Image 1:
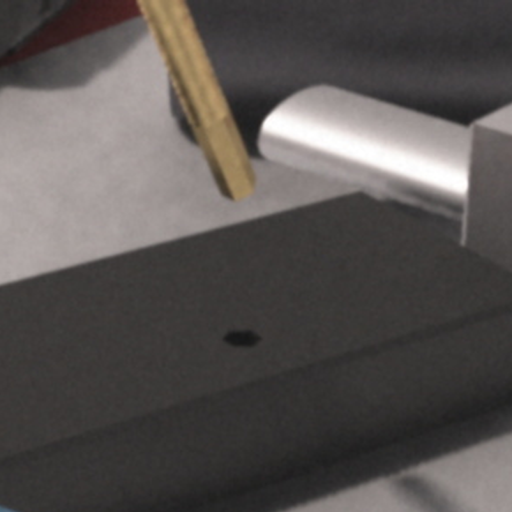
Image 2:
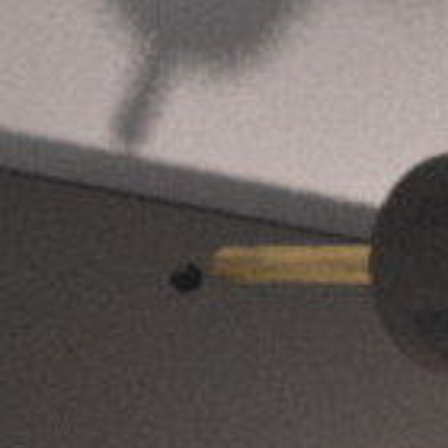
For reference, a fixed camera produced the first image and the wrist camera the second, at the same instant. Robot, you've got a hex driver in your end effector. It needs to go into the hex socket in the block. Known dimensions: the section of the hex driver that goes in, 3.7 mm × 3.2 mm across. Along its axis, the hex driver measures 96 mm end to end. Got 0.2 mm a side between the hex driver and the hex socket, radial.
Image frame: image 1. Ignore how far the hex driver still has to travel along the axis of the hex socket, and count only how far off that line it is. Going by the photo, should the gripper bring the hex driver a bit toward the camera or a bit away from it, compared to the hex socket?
A bit away from the camera, 4 mm.
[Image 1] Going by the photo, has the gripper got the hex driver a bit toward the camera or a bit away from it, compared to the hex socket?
A bit toward the camera, 4 mm.
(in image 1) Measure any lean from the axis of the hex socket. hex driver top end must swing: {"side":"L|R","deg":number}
{"side":"R","deg":18}
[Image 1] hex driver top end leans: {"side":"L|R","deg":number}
{"side":"L","deg":18}
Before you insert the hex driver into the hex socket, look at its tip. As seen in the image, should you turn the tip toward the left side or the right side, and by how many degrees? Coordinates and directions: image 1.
The left side, 18 degrees
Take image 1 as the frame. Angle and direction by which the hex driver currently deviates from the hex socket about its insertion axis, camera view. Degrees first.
11° counterclockwise
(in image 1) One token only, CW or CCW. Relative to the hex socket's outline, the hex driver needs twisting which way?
CW
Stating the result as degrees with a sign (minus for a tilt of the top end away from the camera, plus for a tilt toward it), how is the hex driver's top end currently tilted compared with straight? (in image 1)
+22°
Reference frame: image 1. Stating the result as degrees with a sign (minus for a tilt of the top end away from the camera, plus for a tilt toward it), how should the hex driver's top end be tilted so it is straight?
-22°
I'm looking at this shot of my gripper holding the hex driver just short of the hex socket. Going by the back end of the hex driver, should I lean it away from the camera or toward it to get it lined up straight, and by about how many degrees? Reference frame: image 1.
Away from the camera, 22°
